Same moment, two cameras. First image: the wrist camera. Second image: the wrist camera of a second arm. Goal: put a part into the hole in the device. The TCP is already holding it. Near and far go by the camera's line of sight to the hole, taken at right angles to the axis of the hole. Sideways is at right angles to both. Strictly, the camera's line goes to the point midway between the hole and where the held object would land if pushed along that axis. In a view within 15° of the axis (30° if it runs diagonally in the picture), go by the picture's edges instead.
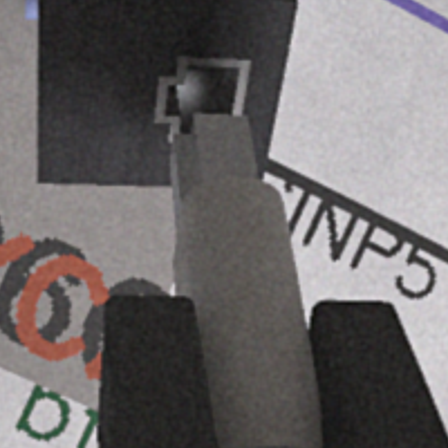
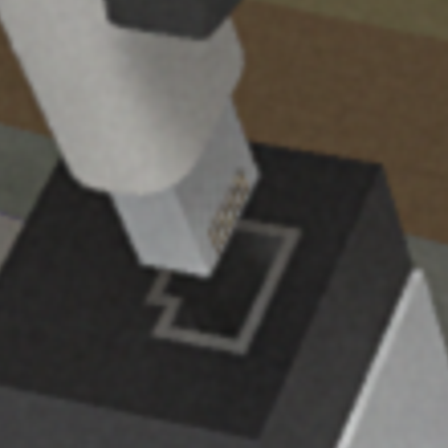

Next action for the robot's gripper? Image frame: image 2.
It's lined up and straight, so slide it straight in.
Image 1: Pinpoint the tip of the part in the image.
(214, 149)
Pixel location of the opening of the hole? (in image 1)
(208, 102)
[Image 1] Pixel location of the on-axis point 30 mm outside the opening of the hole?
(231, 269)
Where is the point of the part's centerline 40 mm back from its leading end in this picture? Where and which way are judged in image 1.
(248, 410)
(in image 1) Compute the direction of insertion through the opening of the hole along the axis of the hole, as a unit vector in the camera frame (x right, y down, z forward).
[0.02, -0.75, 0.66]
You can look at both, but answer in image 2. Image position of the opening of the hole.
(227, 282)
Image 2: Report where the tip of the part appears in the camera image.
(201, 220)
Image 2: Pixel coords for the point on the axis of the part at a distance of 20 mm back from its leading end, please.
(141, 72)
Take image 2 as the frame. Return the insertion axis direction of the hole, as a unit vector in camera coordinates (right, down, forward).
[0.14, 0.58, 0.80]
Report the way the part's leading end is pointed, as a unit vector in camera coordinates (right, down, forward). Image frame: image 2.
[0.13, 0.59, 0.80]
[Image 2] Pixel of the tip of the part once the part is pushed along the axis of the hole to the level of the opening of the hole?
(226, 282)
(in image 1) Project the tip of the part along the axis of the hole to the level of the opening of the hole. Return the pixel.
(208, 102)
